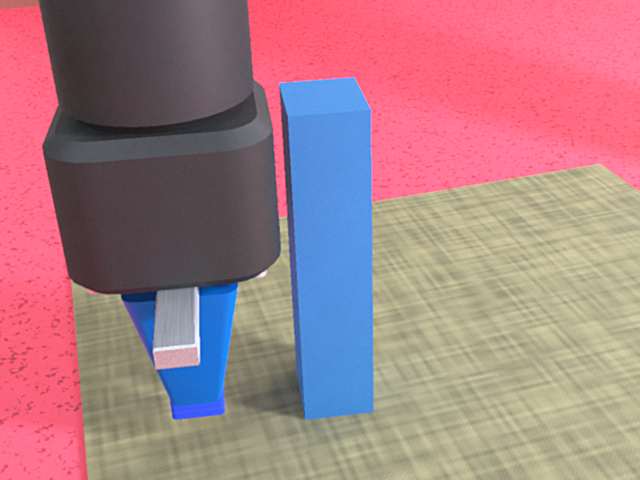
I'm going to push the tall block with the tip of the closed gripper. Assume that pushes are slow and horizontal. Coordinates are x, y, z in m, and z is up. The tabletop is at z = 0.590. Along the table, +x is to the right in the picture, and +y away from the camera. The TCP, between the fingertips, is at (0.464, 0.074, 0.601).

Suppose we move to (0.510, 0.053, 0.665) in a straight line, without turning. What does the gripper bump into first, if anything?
The tall block
